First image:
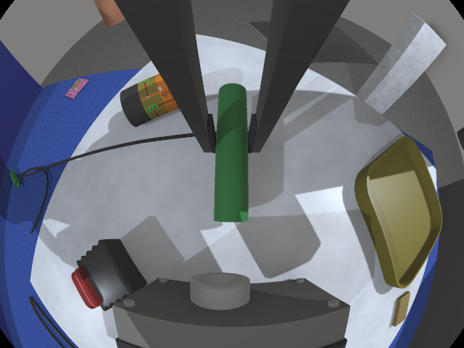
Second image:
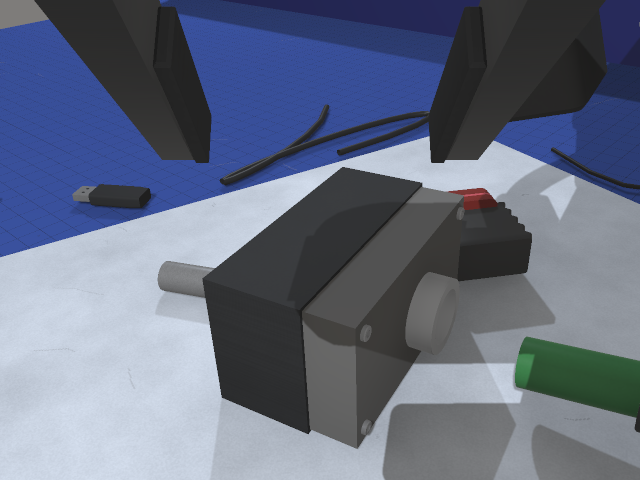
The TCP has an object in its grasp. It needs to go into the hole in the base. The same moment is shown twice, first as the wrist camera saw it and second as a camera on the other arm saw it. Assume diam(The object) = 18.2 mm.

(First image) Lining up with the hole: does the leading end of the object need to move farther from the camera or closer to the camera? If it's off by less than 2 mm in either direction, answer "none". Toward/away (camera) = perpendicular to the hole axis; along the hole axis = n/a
Closer
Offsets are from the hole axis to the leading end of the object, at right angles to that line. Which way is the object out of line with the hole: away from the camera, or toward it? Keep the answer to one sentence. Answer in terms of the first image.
It is out of line away from the camera.
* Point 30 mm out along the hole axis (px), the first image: (220, 221)
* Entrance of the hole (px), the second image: (445, 316)
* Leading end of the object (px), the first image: (231, 220)
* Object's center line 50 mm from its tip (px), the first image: (232, 132)
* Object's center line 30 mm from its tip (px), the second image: (614, 383)
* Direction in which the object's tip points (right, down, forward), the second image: [-0.85, -0.14, 0.51]
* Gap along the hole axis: 30.7 mm
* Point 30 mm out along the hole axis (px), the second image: (526, 340)
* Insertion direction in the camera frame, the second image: [-0.86, -0.23, 0.45]
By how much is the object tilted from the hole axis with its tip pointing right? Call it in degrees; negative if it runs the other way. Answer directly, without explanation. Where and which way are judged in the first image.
0
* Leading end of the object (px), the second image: (522, 361)
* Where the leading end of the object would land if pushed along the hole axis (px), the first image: (231, 277)
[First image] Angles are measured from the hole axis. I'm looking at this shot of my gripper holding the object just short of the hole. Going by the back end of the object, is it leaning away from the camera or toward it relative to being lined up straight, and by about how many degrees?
Toward the camera, 6°
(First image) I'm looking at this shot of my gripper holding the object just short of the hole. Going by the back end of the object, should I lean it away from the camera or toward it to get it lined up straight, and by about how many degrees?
Away from the camera, 6°
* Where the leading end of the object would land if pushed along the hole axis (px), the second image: (439, 336)
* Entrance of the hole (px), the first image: (220, 279)
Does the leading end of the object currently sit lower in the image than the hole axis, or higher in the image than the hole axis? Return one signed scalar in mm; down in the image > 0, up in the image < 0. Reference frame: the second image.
7.6
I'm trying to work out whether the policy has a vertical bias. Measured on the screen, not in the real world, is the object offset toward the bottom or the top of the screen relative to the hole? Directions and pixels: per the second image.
Bottom
